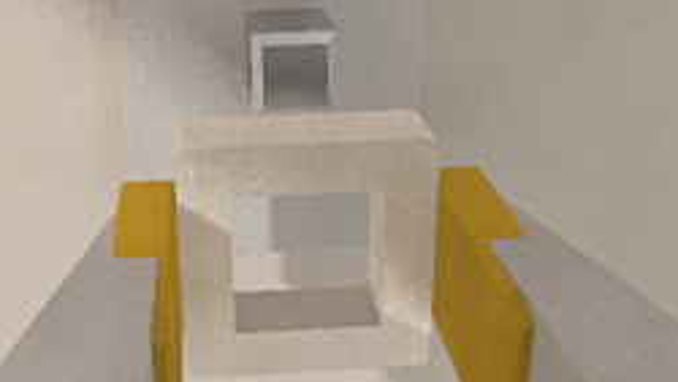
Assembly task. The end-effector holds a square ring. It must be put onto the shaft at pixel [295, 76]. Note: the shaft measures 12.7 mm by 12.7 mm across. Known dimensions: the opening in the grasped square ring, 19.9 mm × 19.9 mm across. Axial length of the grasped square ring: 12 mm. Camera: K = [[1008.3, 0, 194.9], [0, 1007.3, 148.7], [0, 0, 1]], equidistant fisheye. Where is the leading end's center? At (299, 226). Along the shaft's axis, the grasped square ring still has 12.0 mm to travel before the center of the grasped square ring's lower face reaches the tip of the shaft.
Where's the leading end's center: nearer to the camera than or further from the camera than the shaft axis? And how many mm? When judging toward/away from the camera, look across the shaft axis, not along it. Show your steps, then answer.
Leading end at (299, 226), shaft at (295, 76)
Gap along the axis ≈ 12.0 mm
Pushed straight on, it lands at (292, 194)
Its miss has a component of 111.8 px further from the camera
Scale that way ≈ 6.31 px/mm
Offset = 111.8 / 6.31 = 17.7 mm
Answer: further, 17.7 mm
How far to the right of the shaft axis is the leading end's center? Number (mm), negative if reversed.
-5.4
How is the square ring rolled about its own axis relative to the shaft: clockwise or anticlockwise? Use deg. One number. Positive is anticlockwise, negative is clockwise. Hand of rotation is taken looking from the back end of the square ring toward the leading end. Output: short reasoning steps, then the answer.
Across its leading end, its midline runs from (181, 232) to (416, 220)
Matched to the shaft, that would run from (181, 232) to (416, 220)
So it's rolled about 0°
Answer: 0
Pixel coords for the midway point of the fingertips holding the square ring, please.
(303, 239)
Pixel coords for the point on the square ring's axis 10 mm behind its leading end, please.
(307, 257)
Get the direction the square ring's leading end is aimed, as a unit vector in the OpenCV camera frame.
[0.00, -0.34, 0.94]
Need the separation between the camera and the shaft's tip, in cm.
14.7 cm
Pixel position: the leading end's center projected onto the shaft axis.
(304, 101)
